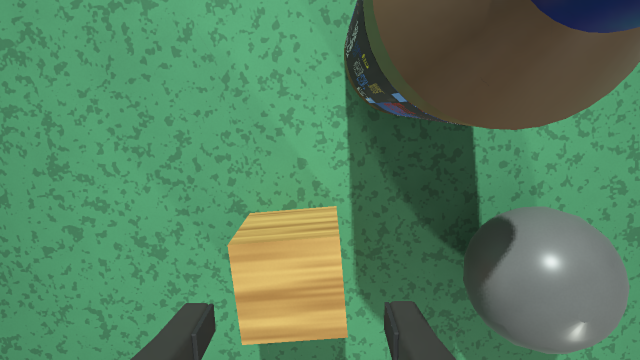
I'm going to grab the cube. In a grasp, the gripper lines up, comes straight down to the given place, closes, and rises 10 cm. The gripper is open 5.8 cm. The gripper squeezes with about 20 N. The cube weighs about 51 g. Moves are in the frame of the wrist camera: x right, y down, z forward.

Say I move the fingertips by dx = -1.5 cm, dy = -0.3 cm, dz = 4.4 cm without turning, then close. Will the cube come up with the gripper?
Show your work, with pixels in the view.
Open fingertips: (208, 275) and (334, 274)
Their height above the table: 2.2 cm
Way in: a finger hits the cube at (336, 287).
Answer: No.
